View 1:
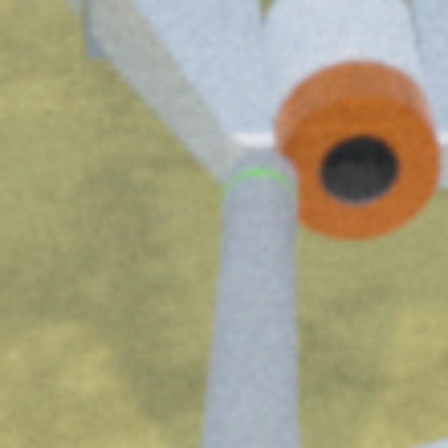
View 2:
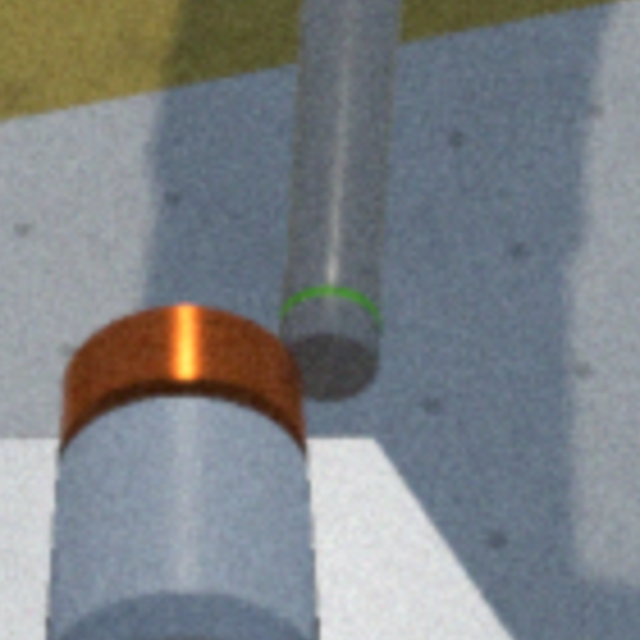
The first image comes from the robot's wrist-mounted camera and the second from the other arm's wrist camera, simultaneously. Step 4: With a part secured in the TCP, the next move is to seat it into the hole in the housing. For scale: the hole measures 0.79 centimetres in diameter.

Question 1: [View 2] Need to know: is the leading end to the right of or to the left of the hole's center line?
right

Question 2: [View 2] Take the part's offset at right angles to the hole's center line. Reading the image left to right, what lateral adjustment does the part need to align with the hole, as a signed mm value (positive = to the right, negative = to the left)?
-10.4 mm

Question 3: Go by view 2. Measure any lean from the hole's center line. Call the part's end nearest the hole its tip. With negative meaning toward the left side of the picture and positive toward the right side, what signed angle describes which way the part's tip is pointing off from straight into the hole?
-5°

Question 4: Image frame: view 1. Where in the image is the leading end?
(260, 180)

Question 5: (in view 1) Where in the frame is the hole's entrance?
(359, 170)

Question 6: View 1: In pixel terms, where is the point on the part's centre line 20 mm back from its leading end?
(256, 302)

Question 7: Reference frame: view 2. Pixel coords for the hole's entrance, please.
(182, 393)

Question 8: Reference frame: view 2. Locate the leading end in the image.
(326, 368)

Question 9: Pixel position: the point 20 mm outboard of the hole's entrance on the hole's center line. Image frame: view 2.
(182, 207)

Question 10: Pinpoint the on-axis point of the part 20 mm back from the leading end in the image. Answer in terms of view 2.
(338, 186)

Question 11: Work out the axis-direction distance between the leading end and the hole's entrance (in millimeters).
2.1

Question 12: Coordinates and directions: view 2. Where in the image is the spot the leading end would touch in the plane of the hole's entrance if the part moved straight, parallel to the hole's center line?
(328, 389)

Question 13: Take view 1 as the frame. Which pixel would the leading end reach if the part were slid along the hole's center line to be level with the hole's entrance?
(259, 168)
